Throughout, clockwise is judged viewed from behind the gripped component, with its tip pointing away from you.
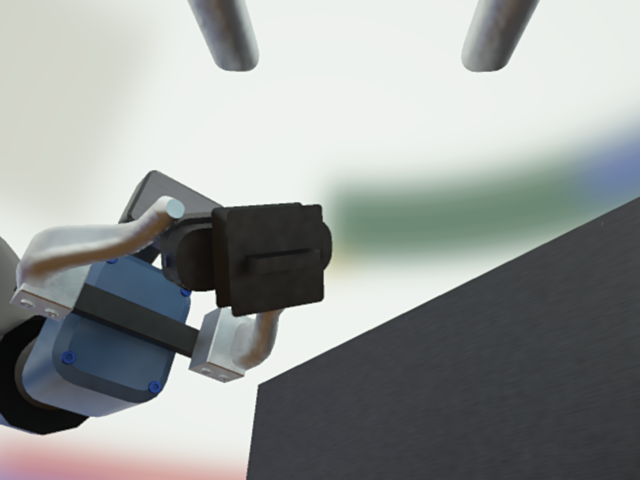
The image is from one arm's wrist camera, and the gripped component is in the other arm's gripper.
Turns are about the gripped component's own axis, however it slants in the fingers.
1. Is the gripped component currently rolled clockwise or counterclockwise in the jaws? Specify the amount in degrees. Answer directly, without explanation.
31 degrees clockwise
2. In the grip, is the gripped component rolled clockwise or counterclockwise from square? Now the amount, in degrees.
31 degrees clockwise
